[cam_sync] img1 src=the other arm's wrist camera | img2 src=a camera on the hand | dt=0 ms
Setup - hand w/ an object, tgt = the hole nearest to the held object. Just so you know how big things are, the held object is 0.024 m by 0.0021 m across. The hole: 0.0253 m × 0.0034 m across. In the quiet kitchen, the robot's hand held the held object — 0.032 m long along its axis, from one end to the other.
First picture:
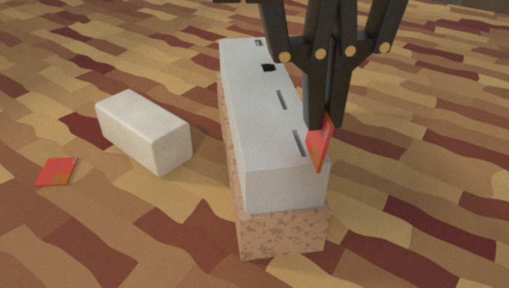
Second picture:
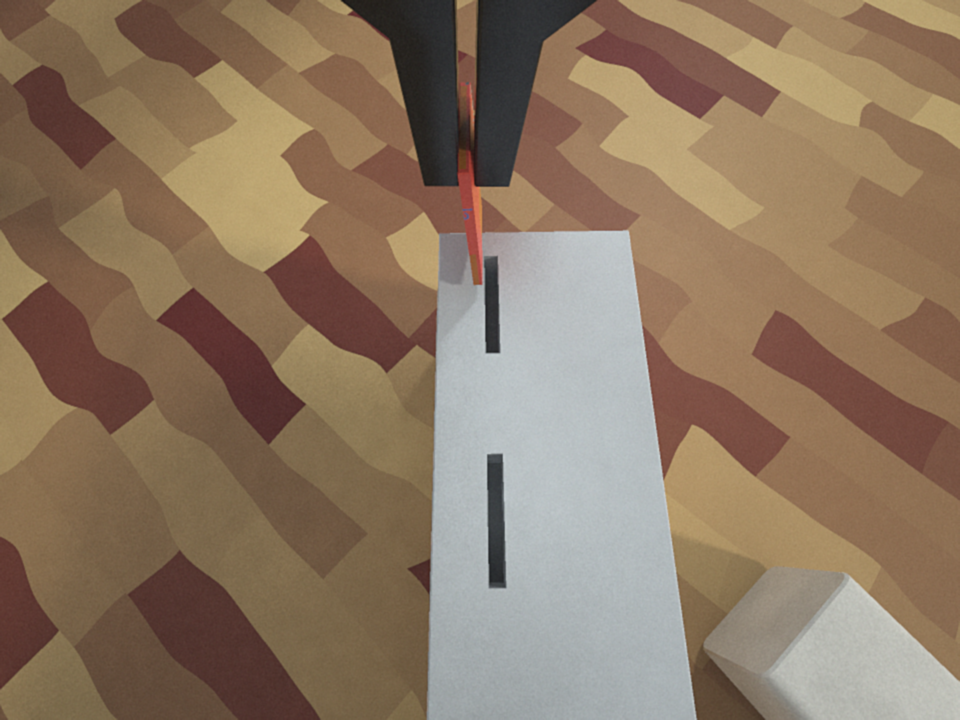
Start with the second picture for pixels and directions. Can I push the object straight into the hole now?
No. Tilt the object's rear end 3.4° to the right and 5.6° nearer to the camera, pivoting on its lower end. Shift the object 3.3 mm to the right and 15.0 mm nearer to the camera. Then push it straight in.
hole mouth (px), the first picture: [299, 142]
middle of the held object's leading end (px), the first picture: [312, 157]
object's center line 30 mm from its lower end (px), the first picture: [323, 113]
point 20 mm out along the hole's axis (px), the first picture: [302, 113]
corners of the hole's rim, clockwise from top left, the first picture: [291, 130], [296, 129], [308, 156], [302, 157]
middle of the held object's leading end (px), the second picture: [477, 244]
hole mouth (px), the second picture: [491, 302]
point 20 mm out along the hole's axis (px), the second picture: [493, 253]
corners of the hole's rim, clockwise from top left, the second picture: [484, 255], [498, 255], [500, 353], [485, 353]
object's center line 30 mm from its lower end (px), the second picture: [465, 134]
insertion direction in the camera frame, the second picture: [0.01, 0.34, 0.94]
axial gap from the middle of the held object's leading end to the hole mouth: 1.4 mm
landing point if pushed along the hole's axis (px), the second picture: [477, 247]
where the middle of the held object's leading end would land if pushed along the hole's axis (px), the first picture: [311, 159]

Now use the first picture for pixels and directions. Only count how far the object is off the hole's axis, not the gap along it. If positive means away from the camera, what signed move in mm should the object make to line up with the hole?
+13.1 mm

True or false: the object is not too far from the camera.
True

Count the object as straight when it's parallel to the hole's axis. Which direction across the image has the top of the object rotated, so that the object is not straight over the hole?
Right

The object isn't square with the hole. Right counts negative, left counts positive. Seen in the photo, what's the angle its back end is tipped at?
-5.0°
